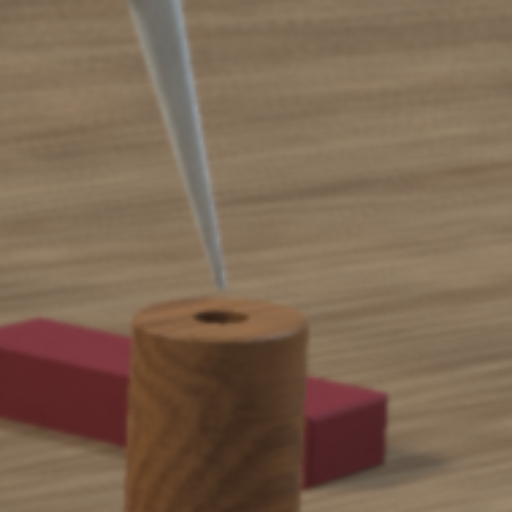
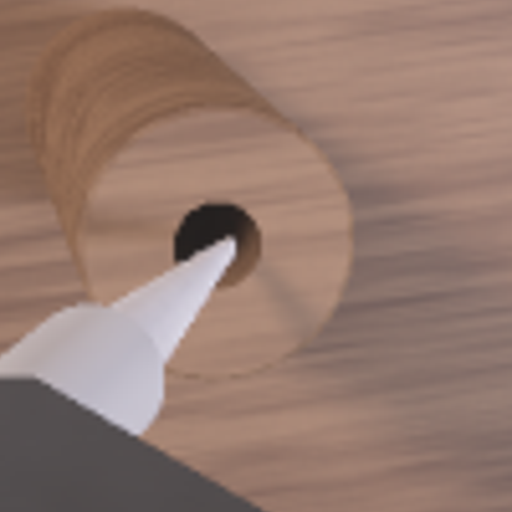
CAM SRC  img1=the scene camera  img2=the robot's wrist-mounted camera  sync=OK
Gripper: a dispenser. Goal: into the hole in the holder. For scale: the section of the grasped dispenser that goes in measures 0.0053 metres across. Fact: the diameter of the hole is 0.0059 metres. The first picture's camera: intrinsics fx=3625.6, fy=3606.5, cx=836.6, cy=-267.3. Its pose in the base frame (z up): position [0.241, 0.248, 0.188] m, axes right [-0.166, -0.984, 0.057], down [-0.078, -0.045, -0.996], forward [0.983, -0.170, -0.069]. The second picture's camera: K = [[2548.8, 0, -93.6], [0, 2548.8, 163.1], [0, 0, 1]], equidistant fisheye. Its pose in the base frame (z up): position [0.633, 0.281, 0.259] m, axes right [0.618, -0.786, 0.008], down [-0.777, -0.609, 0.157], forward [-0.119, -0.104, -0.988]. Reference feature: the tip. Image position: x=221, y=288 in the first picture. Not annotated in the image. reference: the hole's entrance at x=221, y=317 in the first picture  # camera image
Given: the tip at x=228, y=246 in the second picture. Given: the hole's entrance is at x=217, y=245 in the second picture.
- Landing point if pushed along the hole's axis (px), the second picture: x=222, y=238
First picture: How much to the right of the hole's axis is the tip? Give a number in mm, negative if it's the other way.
-0.1
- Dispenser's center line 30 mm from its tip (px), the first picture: x=160, y=28
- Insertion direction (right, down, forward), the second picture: [-0.01, -0.16, 0.99]
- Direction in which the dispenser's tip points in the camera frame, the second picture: [0.31, -0.15, 0.94]
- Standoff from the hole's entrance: 3.0 mm
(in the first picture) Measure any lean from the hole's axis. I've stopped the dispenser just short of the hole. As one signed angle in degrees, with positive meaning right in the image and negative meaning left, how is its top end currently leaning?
-14°
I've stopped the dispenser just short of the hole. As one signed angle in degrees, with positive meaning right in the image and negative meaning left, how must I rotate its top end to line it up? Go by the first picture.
14°
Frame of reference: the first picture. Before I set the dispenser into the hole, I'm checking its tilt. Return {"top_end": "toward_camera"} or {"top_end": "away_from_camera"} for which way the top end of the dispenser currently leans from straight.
{"top_end": "toward_camera"}
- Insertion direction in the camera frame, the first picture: [-0.06, 1.00, 0.07]
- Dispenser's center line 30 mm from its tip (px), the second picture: x=119, y=351
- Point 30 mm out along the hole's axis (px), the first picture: x=234, y=35
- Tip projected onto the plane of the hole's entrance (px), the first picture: x=220, y=316
